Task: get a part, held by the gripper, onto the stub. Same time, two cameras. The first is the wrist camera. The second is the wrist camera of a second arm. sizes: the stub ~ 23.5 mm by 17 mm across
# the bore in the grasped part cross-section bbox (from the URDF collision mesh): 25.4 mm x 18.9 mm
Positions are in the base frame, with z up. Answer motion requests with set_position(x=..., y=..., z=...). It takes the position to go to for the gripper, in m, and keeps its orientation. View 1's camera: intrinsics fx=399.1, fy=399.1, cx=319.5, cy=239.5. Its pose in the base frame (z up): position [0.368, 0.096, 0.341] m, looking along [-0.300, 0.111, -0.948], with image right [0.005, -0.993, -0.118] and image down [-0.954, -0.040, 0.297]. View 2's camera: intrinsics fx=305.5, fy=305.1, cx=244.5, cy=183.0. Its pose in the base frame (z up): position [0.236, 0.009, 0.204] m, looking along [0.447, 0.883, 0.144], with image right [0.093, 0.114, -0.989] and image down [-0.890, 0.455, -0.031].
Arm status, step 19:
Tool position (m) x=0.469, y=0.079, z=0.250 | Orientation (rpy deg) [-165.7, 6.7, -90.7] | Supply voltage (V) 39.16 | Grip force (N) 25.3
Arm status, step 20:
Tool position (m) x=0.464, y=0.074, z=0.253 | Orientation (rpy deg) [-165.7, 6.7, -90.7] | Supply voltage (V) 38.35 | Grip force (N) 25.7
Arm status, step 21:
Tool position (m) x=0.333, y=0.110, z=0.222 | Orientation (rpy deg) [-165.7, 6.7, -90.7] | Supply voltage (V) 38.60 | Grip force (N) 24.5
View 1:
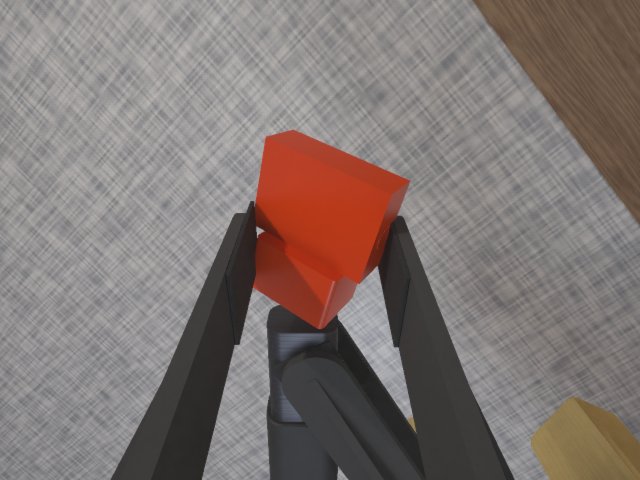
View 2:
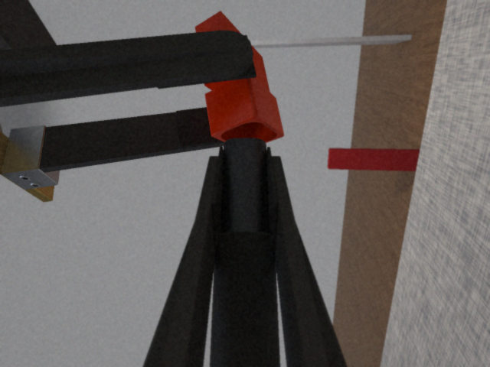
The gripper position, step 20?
x=0.464, y=0.074, z=0.253
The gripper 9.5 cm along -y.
set_position(x=0.333, y=0.015, z=0.222)
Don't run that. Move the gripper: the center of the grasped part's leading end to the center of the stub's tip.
set_position(x=0.324, y=0.110, z=0.223)
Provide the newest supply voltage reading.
38.60 V
